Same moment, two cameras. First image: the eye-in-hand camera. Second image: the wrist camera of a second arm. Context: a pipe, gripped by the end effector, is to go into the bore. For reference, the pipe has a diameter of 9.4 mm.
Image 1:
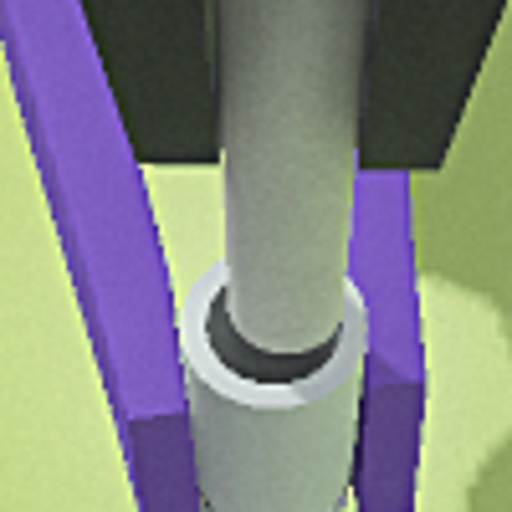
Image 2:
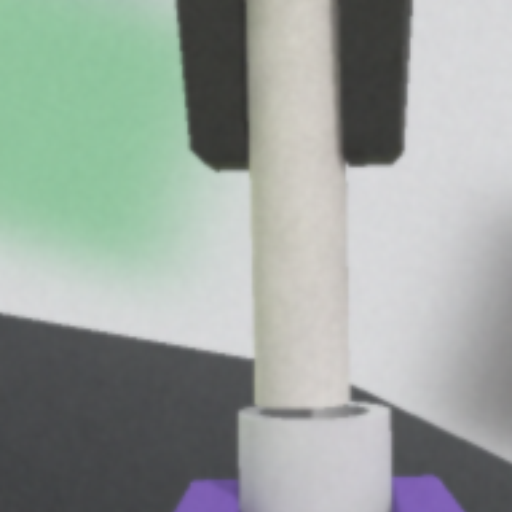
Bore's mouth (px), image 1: (274, 324)
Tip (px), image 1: (286, 303)
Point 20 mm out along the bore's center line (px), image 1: (275, 183)
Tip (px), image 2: (302, 402)
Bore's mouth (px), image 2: (314, 411)
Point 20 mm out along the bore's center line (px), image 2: (310, 209)
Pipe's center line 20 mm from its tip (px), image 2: (298, 198)
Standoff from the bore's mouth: 1.1 mm
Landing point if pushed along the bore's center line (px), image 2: (302, 413)
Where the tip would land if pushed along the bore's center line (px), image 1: (285, 310)

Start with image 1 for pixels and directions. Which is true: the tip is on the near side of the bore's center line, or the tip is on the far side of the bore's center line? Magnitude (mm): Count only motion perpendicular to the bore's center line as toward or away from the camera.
1.4 mm to the far side

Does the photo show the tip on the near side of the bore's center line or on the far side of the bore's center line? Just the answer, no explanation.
Far side

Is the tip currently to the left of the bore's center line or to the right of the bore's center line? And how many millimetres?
0.9 mm right

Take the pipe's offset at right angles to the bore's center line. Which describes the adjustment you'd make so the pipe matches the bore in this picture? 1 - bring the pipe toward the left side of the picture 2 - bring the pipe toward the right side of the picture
1

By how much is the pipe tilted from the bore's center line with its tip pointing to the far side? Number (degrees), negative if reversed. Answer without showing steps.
0
